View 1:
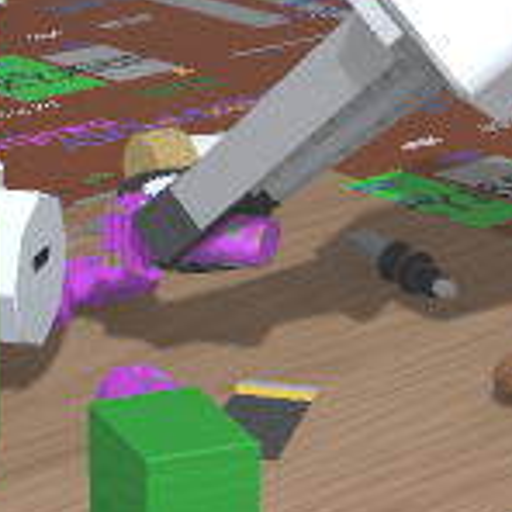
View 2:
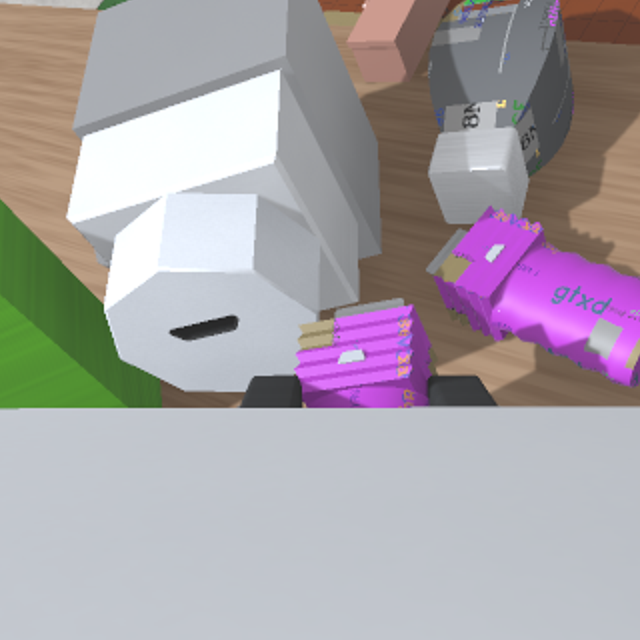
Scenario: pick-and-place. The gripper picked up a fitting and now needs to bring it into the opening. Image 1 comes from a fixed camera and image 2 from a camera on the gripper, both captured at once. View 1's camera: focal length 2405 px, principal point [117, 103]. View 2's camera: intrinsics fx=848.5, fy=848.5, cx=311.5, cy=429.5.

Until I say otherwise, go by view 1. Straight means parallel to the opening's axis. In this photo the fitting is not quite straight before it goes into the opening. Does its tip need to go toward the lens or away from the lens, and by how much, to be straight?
Toward the lens, 3°
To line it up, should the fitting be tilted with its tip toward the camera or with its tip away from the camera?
Tilt it 3° with its tip toward the camera.
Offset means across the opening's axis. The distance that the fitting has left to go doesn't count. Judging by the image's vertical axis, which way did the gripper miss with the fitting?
Up
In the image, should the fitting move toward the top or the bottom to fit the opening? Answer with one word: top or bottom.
bottom
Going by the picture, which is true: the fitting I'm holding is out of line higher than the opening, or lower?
higher
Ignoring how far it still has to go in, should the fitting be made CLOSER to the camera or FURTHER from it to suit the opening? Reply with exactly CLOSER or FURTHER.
CLOSER
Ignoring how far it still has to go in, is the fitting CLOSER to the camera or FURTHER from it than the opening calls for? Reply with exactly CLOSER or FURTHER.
FURTHER
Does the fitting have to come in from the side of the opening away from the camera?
Yes
